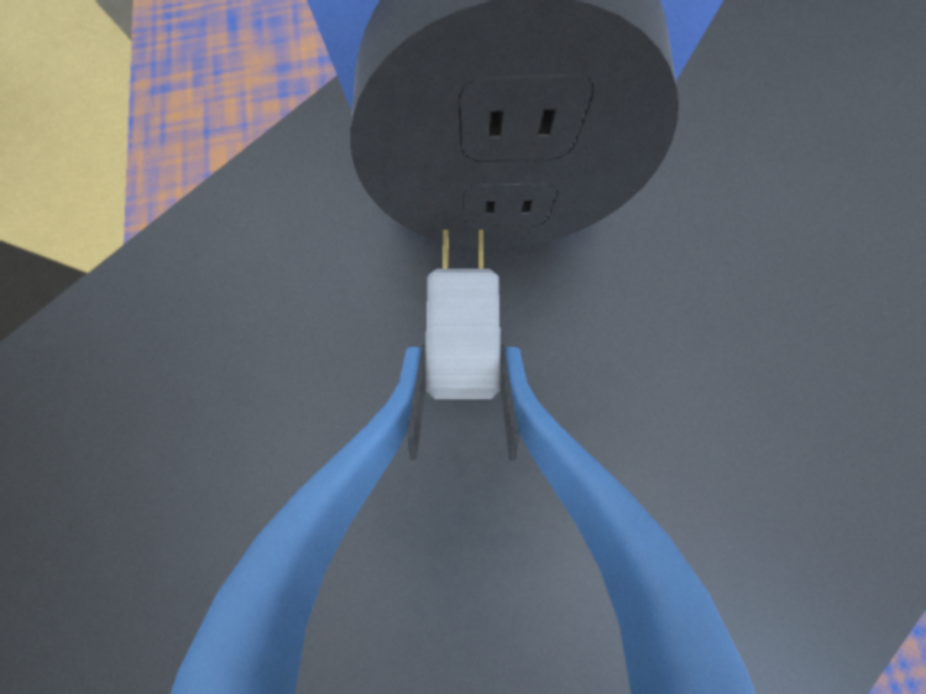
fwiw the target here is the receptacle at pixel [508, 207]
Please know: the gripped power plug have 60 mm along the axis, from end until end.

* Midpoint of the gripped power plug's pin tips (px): (463, 233)
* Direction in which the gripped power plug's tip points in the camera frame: [0.00, -0.98, 0.21]
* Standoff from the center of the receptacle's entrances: 5.8 mm
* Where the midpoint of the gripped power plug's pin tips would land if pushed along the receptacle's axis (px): (463, 219)
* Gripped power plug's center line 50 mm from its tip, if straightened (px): (462, 368)

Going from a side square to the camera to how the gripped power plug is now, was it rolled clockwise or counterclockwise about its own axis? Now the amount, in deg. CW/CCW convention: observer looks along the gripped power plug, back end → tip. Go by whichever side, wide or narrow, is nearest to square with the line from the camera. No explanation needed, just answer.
0°

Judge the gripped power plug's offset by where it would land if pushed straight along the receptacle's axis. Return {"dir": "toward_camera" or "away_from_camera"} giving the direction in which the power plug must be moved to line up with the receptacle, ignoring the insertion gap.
{"dir": "toward_camera"}

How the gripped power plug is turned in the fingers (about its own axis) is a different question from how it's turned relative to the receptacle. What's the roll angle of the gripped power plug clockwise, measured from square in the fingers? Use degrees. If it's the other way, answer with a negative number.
0
